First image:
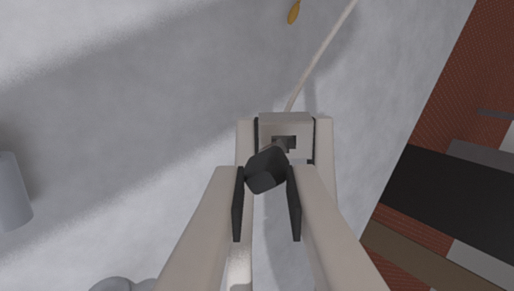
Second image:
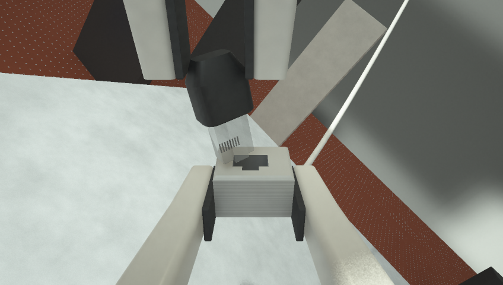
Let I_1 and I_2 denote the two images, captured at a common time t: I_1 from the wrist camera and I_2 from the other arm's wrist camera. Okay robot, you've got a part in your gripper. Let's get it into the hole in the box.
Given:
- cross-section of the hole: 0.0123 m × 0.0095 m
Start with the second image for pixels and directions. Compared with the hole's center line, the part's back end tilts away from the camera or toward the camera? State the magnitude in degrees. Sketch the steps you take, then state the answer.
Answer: Tip at [235, 153]
30 mm back along its center line: [213, 67]
If it were straight, that would be at [232, 65]
The difference has a component of 0.3 px away from the camera
At about 0.99 px/mm, that's 0.3 / 0.99 = 0.3 mm
Its back end leans asin(0.3 / 30) = 1° that way, so its tip points toward the camera
So: away, 1 degree

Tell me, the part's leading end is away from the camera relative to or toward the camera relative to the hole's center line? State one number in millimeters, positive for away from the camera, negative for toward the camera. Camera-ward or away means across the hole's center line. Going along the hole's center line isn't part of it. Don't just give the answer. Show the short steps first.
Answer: The second image: tip at [235, 153], hole at [250, 160]
The first image: tip at [273, 149], hole at [283, 142]
Let g be the gap along the axis, d the offset away from the second image's camera, and s the offset to the right in the second image
s ≈ -5.3 mm
In the second image it looks 2.3 mm out along the axis: 0.83 g + 0.56 d + 0.02 s = 2.3
In the first image it looks 2.3 mm out along the axis: 0.38 g - 0.91 d + 0.14 s = 2.3
Solving: g = 4.0 mm, d = -1.7 mm
So: -1.7

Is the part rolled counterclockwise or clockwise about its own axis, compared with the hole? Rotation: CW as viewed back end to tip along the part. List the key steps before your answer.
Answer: Across its tip, its midline runs from [220, 160] to [249, 147]
Matched to the hole, that would run from [218, 156] to [251, 151]
So it's rolled about 31° counterclockwise
So: counterclockwise

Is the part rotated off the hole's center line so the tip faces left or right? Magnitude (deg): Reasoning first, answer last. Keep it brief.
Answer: Tip at [235, 153]
30 mm back along its center line: [213, 67]
If it were straight, that would be at [232, 65]
The difference has a component of 18.8 px left
At about 3.48 px/mm, that's 18.8 / 3.48 = 5.4 mm
Its back end leans asin(5.4 / 30) = 10° that way, so its tip points right
So: right, 10 degrees
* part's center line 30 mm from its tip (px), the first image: [262, 178]
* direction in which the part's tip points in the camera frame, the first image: [0.19, -0.37, 0.91]
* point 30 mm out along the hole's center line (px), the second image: [250, 77]
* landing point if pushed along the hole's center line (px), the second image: [235, 163]
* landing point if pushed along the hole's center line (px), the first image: [273, 146]
